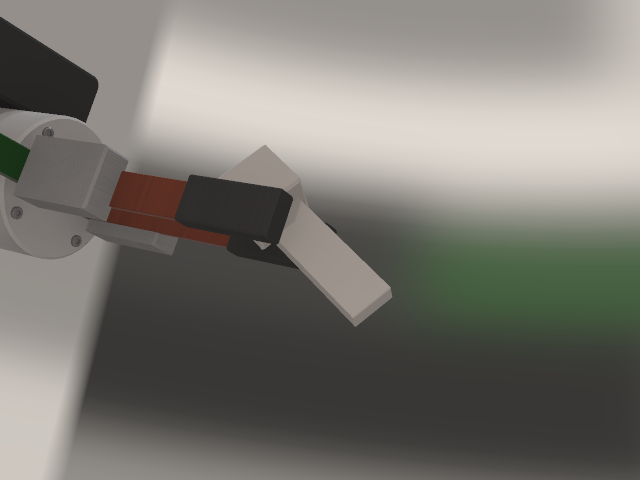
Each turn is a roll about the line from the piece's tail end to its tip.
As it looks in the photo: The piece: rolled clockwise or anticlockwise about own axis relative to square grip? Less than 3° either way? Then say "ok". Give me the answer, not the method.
Clockwise
